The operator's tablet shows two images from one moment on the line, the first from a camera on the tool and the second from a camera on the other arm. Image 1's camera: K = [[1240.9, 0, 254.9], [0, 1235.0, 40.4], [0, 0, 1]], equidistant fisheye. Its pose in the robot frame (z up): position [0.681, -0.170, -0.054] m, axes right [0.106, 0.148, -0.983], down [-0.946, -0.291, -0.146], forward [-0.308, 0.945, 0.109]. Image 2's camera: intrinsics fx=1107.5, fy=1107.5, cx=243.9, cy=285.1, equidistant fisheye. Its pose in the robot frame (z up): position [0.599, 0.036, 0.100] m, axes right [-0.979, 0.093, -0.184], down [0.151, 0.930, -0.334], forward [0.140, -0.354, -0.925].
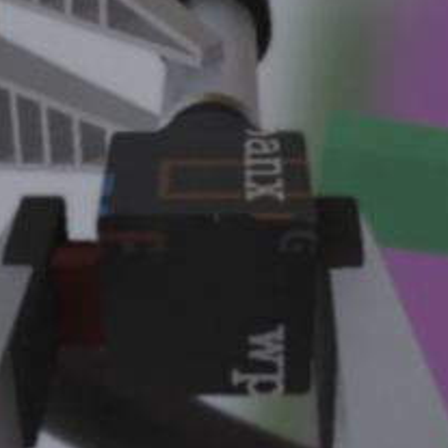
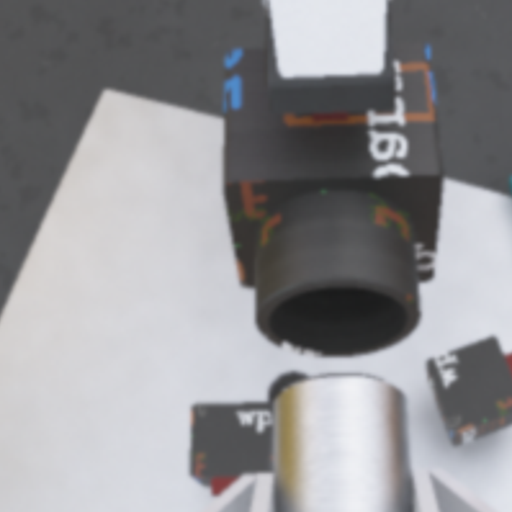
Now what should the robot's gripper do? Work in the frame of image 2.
It's lined up and straight, so push it straight on.
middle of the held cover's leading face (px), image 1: (209, 175)
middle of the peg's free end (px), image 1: (209, 142)
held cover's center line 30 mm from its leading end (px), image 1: (208, 290)
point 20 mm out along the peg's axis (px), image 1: (208, 208)
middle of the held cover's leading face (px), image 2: (338, 321)
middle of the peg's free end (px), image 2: (340, 398)
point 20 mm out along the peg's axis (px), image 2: (336, 256)
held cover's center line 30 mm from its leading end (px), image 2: (331, 131)
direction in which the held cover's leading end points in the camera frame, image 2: [-0.01, 0.86, -0.51]
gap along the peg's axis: 10.5 mm
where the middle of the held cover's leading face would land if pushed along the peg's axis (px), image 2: (340, 398)
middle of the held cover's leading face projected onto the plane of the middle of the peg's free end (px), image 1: (210, 142)
